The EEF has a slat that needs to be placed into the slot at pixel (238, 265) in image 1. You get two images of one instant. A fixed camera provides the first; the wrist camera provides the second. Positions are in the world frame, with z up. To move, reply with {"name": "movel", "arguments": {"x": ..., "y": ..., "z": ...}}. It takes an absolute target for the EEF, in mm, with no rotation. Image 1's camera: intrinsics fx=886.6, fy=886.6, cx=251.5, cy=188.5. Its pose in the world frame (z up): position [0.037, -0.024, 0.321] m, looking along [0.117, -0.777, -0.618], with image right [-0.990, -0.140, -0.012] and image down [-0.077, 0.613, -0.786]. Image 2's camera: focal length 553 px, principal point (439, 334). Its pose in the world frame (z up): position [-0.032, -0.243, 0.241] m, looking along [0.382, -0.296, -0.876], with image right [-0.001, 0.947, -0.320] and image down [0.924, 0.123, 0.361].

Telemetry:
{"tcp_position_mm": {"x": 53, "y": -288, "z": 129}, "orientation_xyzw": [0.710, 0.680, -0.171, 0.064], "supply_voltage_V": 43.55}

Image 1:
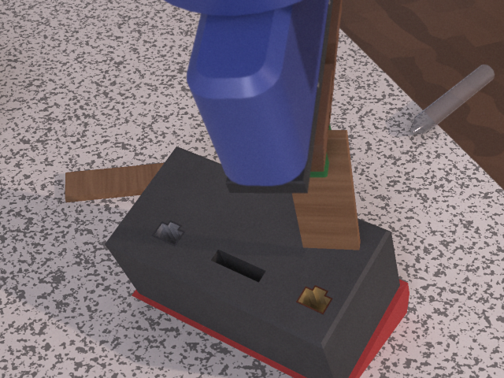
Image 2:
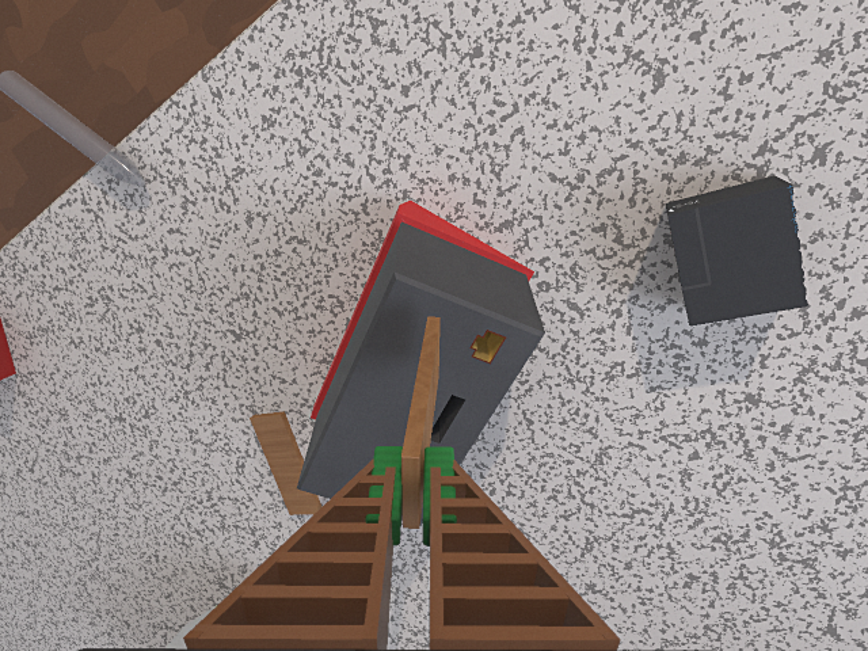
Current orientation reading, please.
[0.710, 0.680, -0.171, 0.064]
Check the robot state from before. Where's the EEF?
{"x": 53, "y": -288, "z": 129}
